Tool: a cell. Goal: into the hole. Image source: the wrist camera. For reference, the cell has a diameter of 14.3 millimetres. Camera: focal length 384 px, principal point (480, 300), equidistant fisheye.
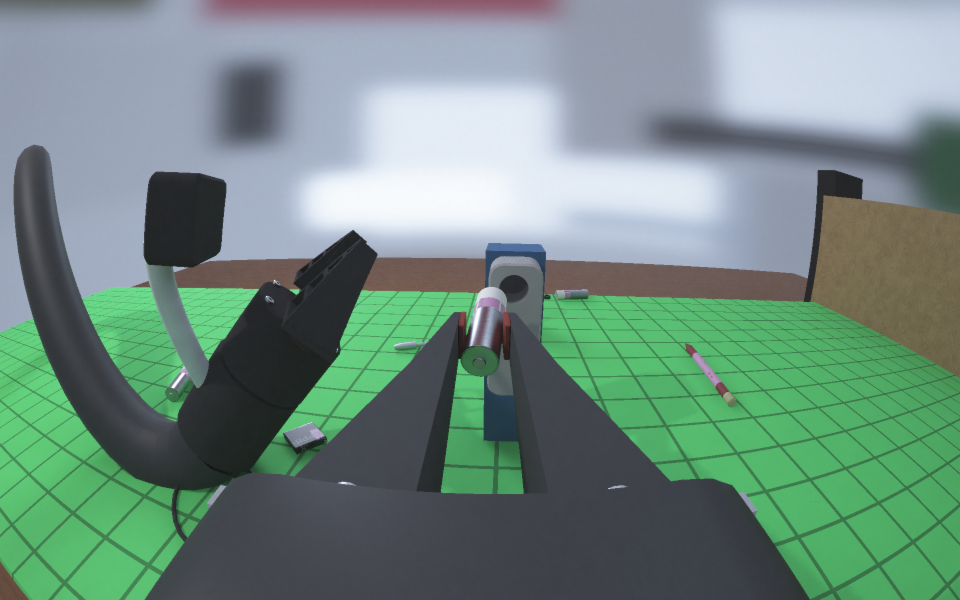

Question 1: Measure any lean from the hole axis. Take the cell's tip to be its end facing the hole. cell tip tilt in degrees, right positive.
3

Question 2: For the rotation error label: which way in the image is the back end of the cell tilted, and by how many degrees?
Left, 3°

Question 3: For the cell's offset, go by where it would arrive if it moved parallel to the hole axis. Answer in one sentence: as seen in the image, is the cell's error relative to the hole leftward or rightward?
Its error is leftward.

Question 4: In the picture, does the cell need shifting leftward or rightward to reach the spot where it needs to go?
It needs shifting rightward.

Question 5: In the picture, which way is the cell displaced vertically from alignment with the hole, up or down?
Down

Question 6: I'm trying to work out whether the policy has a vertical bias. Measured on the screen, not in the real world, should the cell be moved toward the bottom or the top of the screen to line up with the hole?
Top

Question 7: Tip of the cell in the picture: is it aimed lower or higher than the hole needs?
higher
